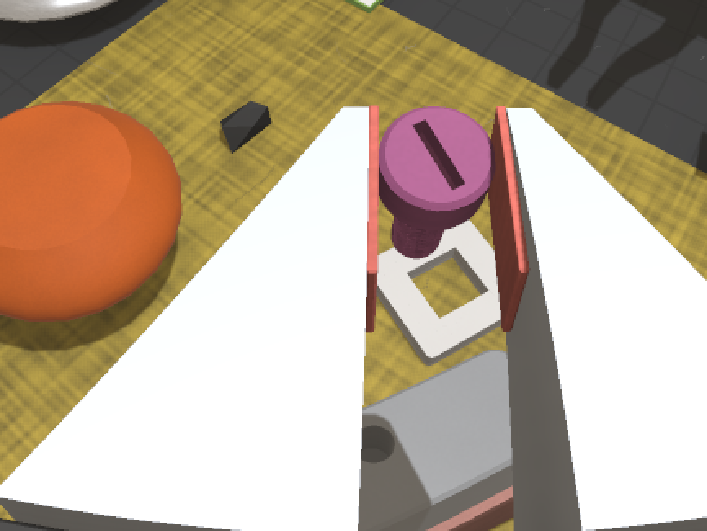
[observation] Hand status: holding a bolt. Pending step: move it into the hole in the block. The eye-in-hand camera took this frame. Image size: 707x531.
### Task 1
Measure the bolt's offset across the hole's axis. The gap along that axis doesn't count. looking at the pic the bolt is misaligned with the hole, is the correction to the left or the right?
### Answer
to the left
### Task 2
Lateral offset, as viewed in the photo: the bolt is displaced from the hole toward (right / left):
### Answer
Right
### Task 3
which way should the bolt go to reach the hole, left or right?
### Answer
left
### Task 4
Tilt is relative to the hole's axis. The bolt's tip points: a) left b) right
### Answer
a
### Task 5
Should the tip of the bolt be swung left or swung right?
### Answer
It should be swung right.
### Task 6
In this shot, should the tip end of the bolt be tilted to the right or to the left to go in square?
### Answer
It should be tilted to the right.
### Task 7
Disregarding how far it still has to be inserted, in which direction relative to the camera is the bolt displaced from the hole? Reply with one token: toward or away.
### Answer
away
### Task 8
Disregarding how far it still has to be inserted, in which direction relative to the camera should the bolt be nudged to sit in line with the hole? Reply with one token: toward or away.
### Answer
toward
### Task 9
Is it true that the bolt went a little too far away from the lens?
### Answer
Yes
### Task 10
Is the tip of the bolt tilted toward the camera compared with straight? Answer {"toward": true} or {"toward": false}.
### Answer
{"toward": false}
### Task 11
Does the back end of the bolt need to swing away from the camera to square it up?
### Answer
Yes
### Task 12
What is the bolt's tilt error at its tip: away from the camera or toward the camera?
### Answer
The tip is off by 13.8° away from the camera.
